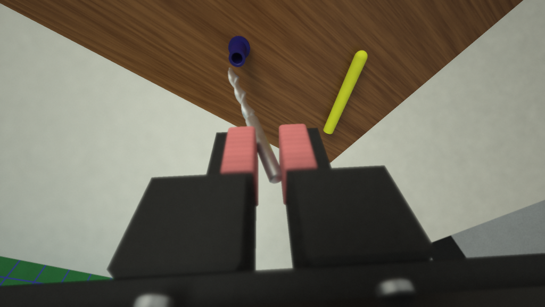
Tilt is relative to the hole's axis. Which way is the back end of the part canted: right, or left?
It's canted right.
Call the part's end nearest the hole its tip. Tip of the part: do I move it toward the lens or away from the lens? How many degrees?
Away from the lens, 4°
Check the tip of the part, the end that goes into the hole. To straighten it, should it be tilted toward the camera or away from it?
Away from it
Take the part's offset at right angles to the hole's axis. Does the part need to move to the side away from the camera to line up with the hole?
No
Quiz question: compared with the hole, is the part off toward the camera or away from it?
Away from it
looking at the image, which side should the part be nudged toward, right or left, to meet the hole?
right
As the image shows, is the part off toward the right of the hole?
No
